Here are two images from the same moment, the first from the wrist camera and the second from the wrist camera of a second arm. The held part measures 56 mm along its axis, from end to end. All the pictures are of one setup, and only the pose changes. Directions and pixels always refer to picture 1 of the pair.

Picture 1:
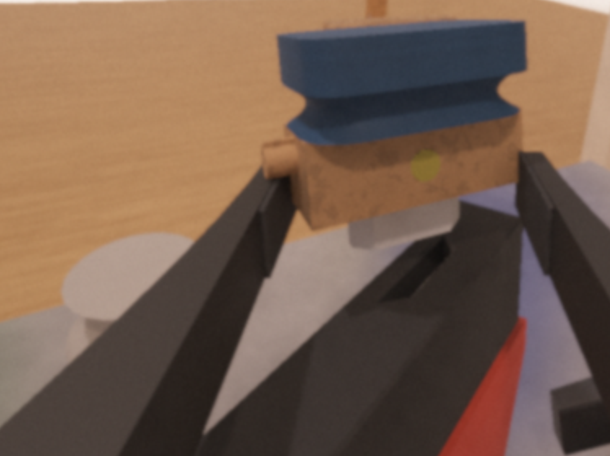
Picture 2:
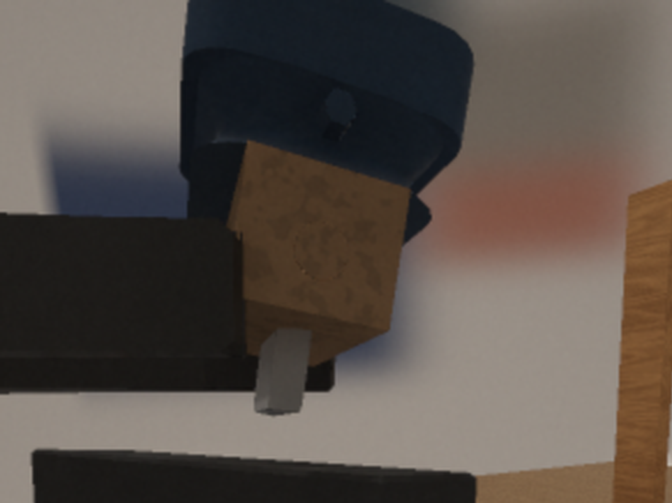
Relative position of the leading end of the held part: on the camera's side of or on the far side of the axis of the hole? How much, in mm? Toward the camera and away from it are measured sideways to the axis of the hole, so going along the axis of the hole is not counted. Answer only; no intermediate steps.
far side, 0.2 mm
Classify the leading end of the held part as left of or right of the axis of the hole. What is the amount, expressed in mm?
left, 3.1 mm
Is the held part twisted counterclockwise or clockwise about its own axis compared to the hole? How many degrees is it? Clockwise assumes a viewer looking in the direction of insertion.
clockwise, 33 degrees

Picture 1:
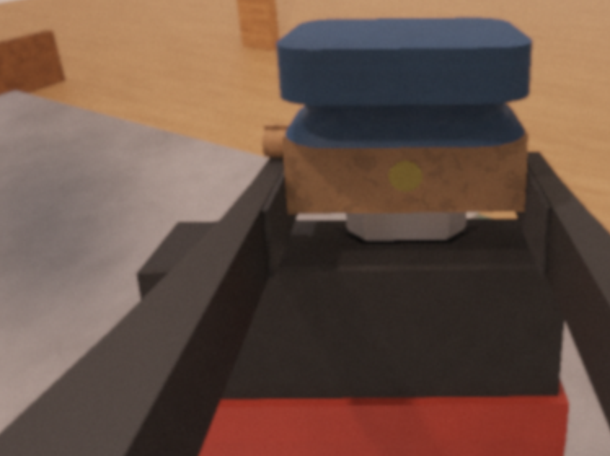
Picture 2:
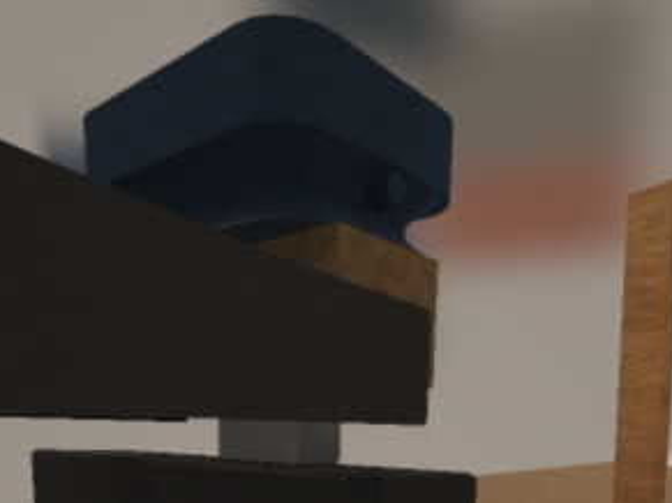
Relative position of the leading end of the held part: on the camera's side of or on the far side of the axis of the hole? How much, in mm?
0.0 mm
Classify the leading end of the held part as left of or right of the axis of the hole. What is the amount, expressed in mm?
0.0 mm
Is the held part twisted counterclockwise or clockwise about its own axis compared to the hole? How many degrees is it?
0 degrees

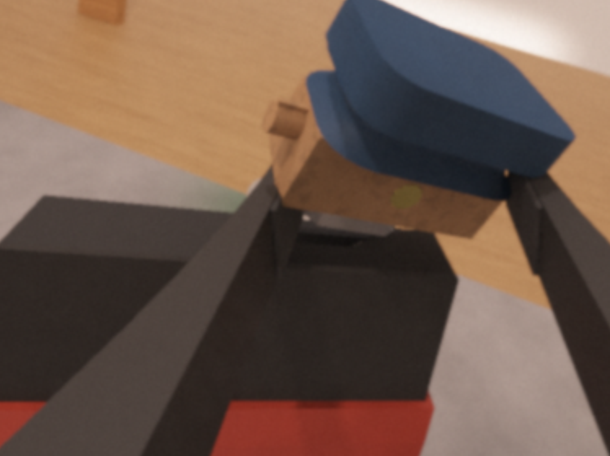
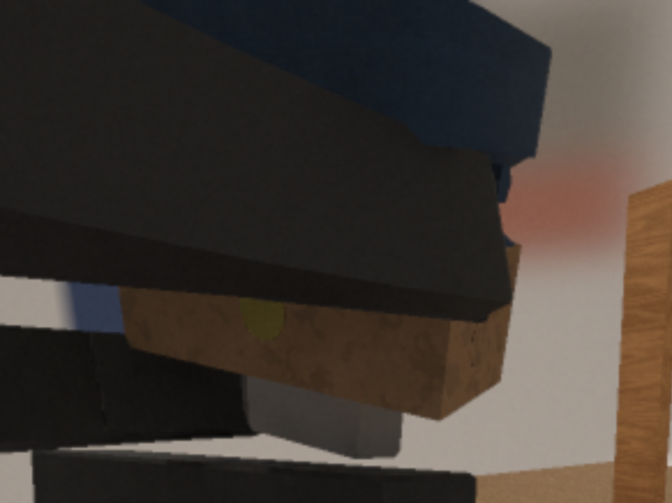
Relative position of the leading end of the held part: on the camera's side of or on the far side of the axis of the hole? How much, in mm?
far side, 2.5 mm
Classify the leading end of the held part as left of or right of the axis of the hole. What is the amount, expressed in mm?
right, 10.6 mm
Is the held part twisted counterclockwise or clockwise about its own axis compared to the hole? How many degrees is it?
counterclockwise, 12 degrees
